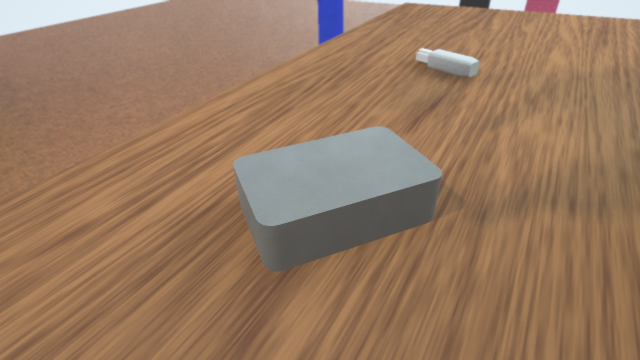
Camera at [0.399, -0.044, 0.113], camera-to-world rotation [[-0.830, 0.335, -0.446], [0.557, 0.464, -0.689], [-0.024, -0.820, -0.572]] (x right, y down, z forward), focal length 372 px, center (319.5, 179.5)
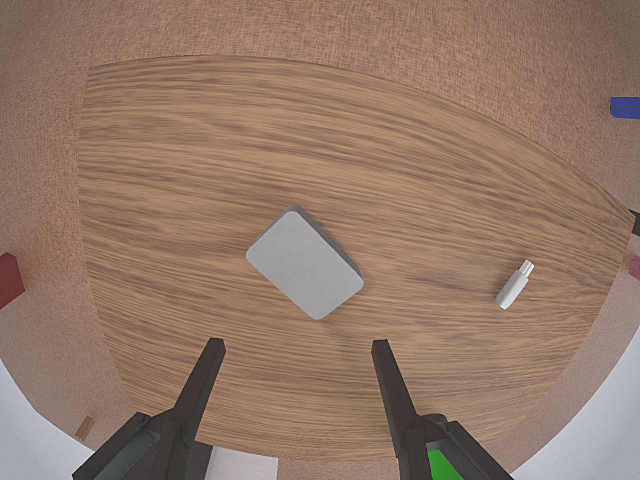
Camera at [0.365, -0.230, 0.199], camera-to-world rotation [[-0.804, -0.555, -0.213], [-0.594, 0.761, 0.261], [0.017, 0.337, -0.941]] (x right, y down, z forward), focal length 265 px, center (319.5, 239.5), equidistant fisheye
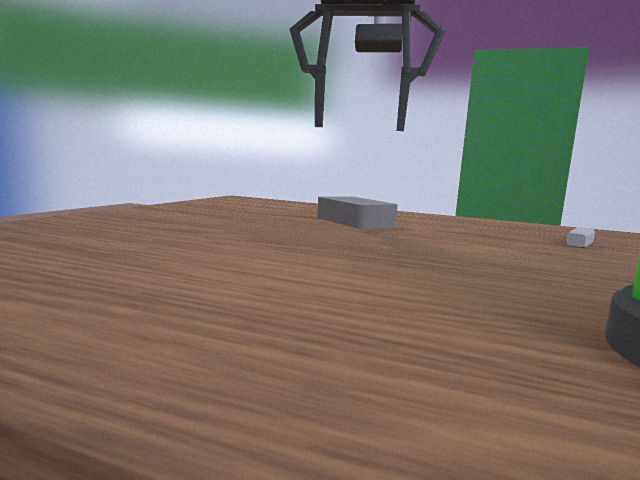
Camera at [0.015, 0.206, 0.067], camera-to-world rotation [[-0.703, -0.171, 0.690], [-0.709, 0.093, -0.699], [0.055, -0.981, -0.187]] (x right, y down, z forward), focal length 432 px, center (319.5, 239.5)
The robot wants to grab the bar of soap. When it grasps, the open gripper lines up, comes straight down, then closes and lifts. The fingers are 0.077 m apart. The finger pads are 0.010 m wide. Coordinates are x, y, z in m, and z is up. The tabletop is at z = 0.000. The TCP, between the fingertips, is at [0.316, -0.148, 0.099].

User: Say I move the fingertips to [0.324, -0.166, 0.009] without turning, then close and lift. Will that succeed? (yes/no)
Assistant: no

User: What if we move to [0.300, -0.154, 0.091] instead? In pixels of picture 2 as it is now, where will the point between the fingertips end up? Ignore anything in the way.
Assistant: [329, 345]

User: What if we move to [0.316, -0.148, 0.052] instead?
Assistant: [300, 300]

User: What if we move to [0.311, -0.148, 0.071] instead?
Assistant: [306, 321]

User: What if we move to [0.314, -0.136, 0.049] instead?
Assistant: [294, 310]
